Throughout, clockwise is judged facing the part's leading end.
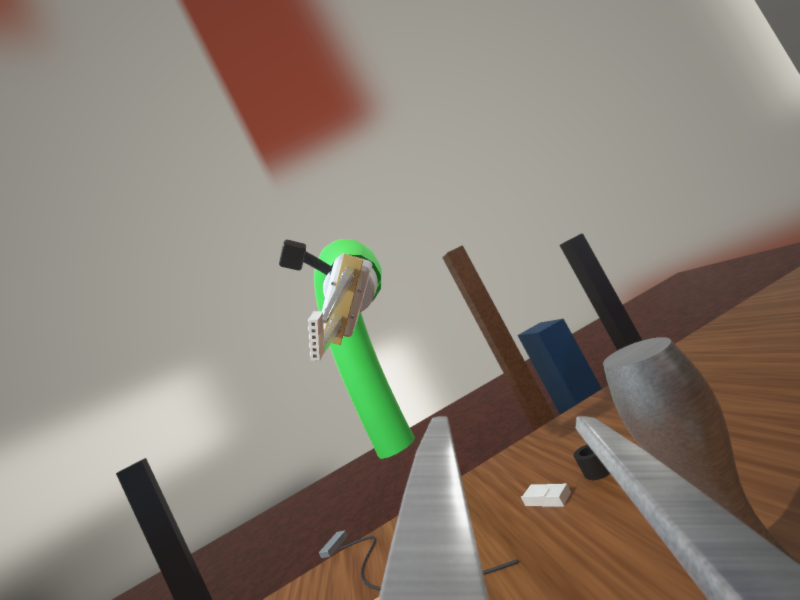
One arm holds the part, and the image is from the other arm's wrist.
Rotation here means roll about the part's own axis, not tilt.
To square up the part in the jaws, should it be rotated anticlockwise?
No
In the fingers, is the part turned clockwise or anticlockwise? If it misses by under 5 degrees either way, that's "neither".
Anticlockwise
